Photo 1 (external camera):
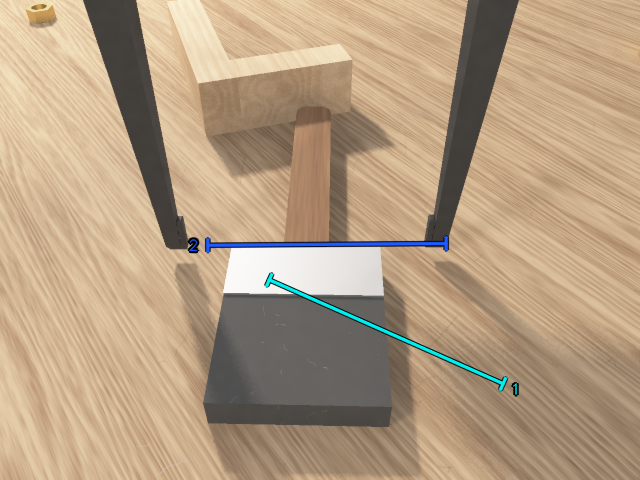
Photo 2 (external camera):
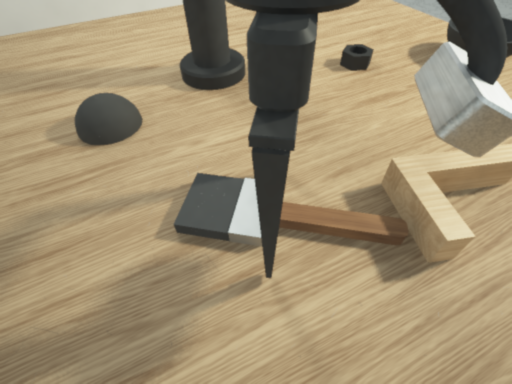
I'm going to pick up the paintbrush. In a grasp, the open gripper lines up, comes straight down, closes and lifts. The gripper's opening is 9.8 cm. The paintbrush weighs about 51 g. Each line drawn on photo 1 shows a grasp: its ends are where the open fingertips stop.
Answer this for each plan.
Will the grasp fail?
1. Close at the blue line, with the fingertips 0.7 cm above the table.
No.
